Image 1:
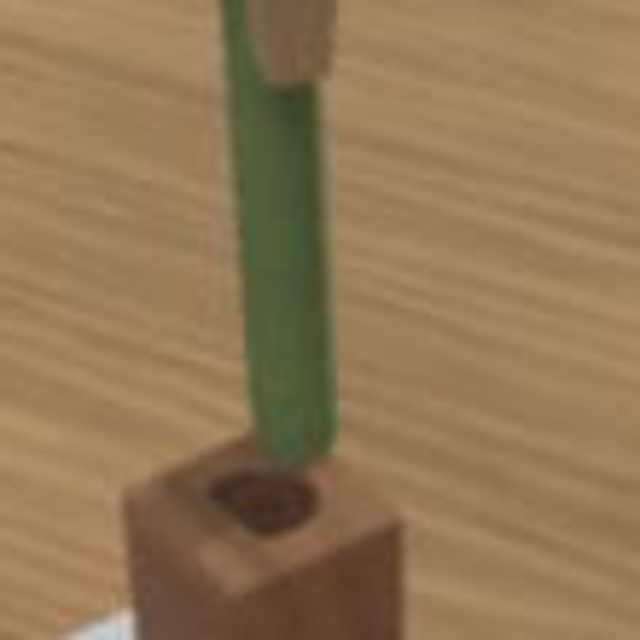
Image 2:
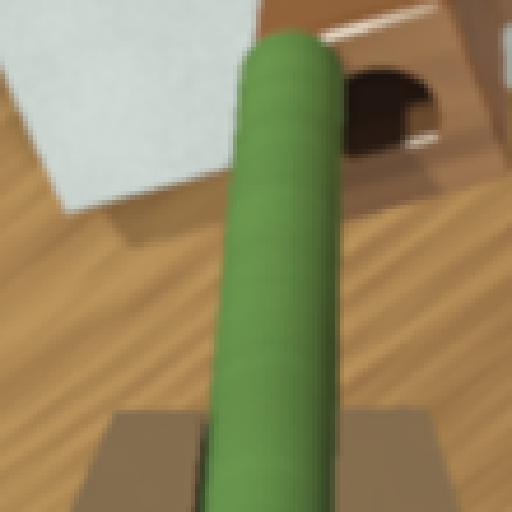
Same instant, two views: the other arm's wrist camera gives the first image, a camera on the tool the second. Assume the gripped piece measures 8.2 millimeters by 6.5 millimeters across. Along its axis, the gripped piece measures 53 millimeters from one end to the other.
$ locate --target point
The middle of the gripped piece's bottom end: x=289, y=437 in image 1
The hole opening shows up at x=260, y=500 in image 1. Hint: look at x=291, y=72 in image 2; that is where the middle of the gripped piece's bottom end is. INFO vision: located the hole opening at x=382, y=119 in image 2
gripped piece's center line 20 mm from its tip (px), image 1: x=276, y=235
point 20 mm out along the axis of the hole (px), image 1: x=248, y=293
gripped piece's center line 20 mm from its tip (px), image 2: x=282, y=237
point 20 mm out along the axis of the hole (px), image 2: x=378, y=284
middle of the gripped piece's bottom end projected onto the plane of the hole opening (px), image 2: x=292, y=70
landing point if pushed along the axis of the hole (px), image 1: x=289, y=439

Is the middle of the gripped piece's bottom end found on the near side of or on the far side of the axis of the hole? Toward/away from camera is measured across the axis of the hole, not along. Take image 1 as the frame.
far side

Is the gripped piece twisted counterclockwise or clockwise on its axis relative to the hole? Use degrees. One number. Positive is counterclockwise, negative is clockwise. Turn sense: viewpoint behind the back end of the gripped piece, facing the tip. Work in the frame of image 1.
-18.1

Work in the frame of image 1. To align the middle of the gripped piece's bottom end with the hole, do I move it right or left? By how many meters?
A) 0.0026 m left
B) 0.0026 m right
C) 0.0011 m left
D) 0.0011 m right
A

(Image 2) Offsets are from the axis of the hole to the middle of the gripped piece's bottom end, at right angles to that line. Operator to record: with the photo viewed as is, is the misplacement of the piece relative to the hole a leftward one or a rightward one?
Leftward

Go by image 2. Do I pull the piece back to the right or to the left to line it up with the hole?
right
